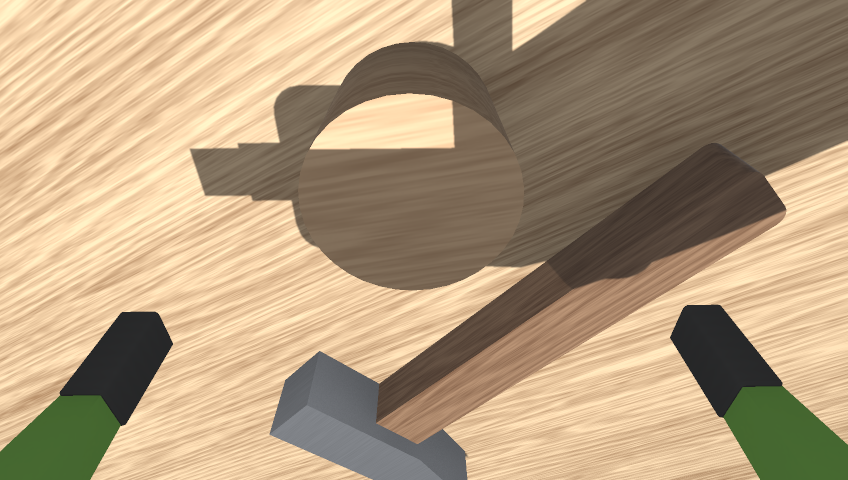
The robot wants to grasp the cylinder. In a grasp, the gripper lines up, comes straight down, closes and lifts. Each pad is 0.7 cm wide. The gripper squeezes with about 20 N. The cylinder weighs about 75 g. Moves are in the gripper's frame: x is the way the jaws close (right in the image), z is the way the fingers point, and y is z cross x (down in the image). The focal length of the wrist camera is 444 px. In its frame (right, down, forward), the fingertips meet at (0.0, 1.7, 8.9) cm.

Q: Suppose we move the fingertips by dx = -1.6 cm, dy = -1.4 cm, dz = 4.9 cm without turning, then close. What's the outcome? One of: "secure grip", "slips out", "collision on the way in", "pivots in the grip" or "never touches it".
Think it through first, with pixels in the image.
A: Open fingertips: (173, 160) and (546, 156)
Their height above the table: 3.5 cm
Way in: clear.
The fingers overlap it by 1.7 cm from their tips.
Width at the pads: 5.4 cm
Once gripped, the pads press on it about 5° from head-on.
Weight: about 75 g
Center of mass: (412, 161), 0.5 cm horizontally from the middle of where it's gripped
The pads can hold that.
Answer: secure grip

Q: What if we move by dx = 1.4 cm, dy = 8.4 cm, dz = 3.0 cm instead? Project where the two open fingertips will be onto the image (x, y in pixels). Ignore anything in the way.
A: (322, 429) and (601, 425)

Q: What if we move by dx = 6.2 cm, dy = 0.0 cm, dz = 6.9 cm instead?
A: (453, 171) and (763, 167)

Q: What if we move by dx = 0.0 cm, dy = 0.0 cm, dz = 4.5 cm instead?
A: (240, 210) and (600, 207)
